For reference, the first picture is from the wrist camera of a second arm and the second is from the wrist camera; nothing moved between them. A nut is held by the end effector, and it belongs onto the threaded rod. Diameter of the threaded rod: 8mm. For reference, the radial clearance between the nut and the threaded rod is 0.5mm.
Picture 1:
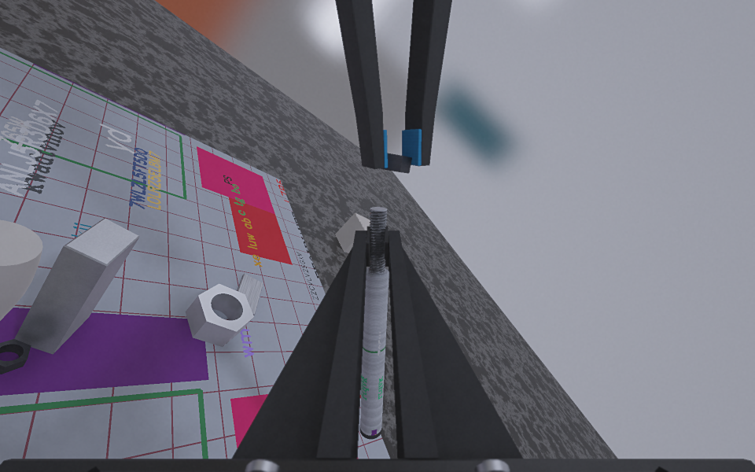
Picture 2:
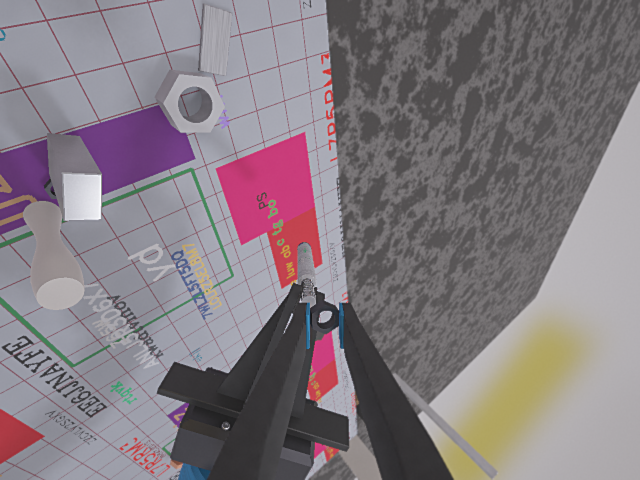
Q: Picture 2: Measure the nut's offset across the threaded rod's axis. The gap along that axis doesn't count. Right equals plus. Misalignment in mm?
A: 6 mm

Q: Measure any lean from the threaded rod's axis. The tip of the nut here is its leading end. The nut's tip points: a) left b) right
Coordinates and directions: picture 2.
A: a

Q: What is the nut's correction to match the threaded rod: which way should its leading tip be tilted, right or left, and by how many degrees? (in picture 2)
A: Right, 8 degrees
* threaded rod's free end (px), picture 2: [308, 302]
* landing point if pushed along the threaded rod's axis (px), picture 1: [390, 207]

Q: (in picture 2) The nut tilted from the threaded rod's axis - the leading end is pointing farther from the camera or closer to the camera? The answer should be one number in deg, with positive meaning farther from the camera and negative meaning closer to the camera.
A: -1
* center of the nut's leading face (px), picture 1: [392, 170]
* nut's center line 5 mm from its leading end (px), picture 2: [325, 318]
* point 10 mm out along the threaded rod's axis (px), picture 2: [309, 310]
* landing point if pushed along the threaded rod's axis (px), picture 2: [320, 301]
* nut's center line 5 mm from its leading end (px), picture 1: [394, 159]
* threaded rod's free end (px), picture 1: [378, 208]
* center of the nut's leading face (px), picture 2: [322, 313]
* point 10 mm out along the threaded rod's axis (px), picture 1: [379, 185]
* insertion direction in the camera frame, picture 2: [-0.06, -0.20, 0.98]
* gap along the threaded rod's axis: 16 mm

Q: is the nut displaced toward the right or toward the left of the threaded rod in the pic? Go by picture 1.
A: toward the right

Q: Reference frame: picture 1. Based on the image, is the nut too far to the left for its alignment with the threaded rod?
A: No
